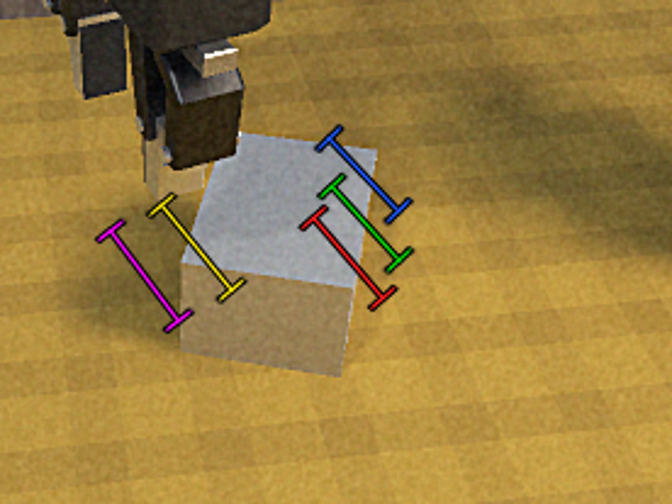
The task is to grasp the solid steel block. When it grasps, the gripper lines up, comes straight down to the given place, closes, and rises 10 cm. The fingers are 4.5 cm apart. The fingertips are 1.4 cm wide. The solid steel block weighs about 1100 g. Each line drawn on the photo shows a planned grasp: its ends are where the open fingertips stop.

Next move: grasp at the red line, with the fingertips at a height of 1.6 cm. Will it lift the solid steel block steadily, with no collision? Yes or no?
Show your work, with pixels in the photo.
Open fingertips: [313, 218] and [382, 298]
Way in: a finger hits the solid steel block at [300, 172].
Answer: No
